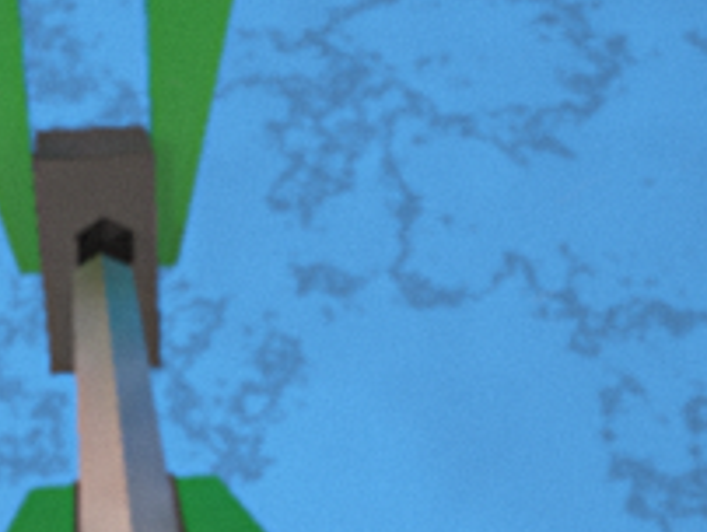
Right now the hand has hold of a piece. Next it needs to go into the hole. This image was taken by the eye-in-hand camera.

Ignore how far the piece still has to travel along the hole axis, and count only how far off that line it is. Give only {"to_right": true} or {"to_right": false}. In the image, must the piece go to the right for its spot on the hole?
{"to_right": true}
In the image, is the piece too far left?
Yes
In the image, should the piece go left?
No
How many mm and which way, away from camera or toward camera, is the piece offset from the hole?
1 mm toward the camera.
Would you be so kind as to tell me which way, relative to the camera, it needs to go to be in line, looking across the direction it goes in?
Away from the camera
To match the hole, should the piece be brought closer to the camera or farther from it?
Farther
